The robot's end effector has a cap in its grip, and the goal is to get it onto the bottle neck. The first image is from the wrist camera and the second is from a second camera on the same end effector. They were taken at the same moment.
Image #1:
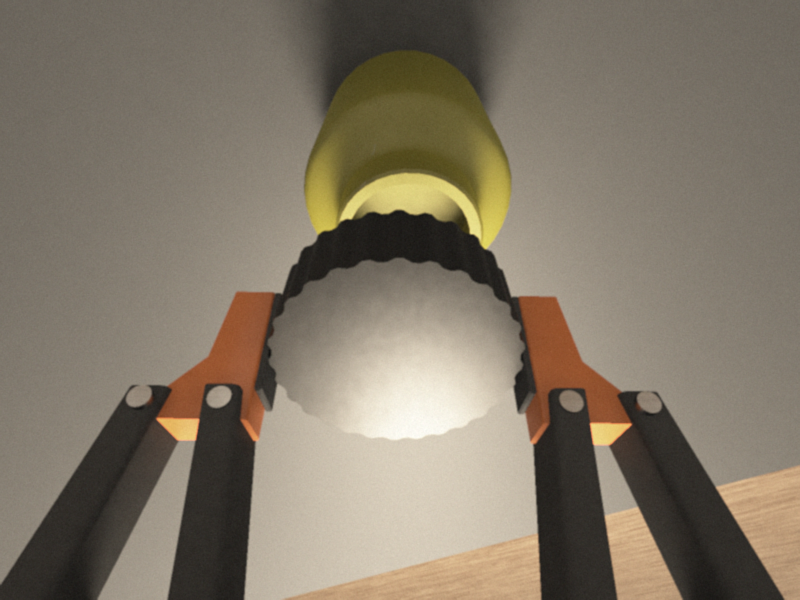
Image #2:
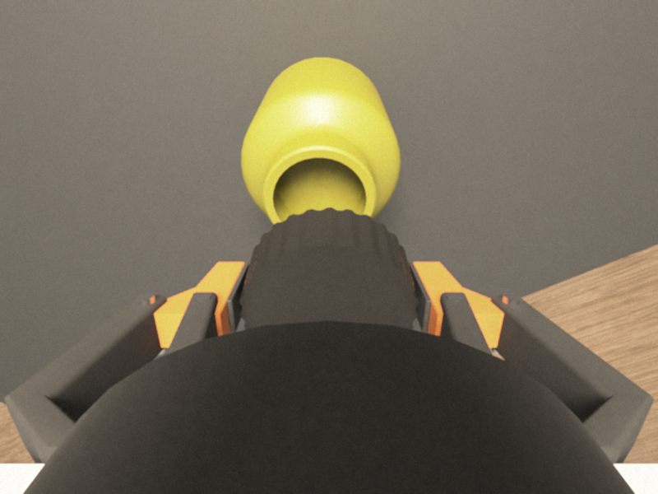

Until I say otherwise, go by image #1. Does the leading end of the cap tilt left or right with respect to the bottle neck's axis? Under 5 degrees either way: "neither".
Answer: neither

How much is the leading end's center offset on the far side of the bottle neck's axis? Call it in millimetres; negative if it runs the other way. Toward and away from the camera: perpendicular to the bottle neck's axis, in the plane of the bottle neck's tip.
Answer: -6

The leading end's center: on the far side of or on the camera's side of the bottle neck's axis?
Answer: camera's side
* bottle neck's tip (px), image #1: x=409, y=241
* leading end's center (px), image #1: x=396, y=309
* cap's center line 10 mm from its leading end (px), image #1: x=396, y=337
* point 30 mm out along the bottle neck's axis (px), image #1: x=411, y=299
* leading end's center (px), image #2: x=328, y=275
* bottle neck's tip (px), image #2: x=319, y=201
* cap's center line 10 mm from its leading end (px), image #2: x=328, y=296
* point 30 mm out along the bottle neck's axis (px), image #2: x=317, y=243
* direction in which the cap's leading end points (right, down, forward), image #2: [0.00, -0.60, 0.80]
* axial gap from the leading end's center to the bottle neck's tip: 41 mm
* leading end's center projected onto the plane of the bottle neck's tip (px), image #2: x=328, y=212
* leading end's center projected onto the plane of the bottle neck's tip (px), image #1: x=397, y=226

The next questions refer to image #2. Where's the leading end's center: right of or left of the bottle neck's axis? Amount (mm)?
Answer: 4 mm right

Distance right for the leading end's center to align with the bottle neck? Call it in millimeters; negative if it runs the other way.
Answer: -4
